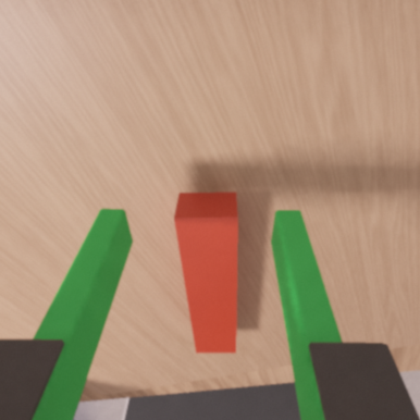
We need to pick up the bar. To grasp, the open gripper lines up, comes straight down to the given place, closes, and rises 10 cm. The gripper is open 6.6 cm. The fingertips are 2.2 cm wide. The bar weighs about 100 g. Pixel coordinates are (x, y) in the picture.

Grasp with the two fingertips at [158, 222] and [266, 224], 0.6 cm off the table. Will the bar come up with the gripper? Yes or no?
Yes
